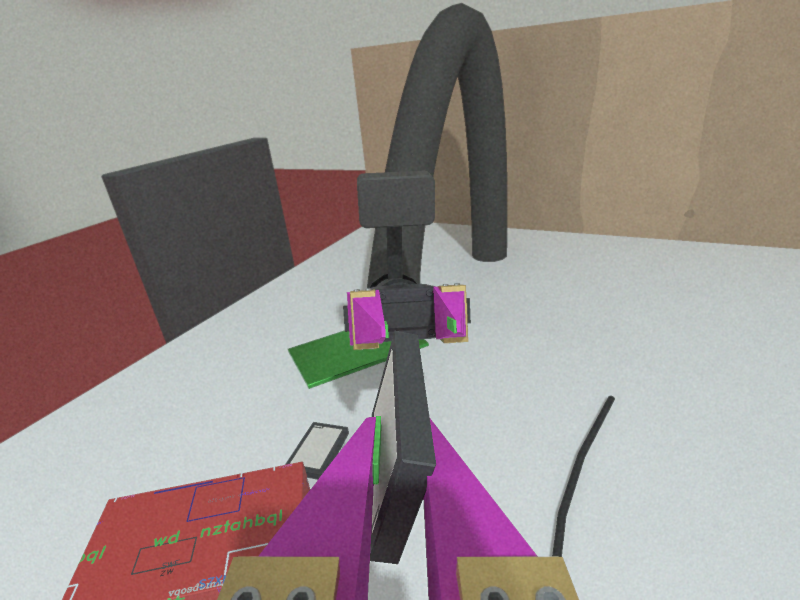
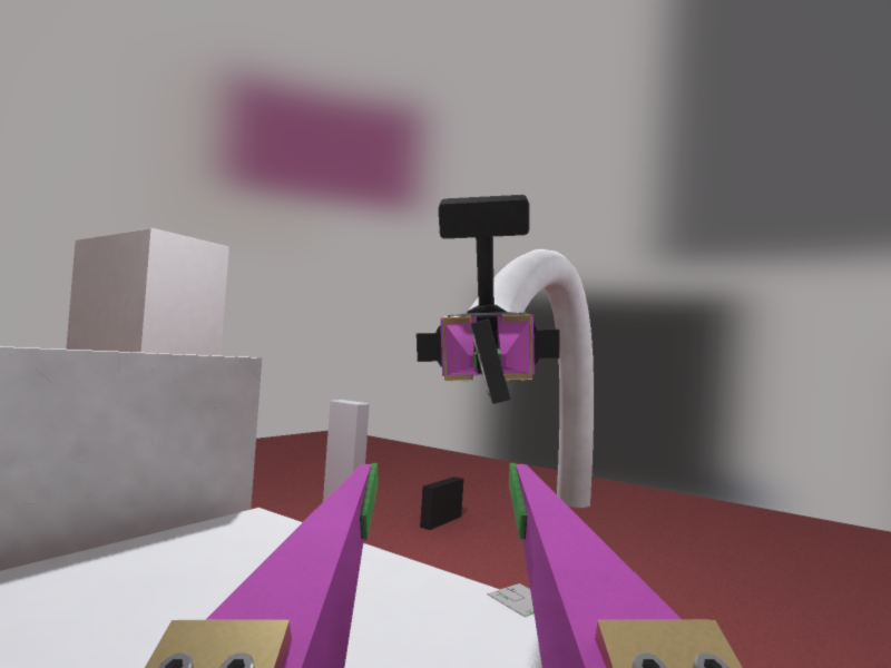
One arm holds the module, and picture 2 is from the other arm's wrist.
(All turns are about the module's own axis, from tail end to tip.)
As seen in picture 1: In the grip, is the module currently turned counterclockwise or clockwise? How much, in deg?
clockwise, 13.6°
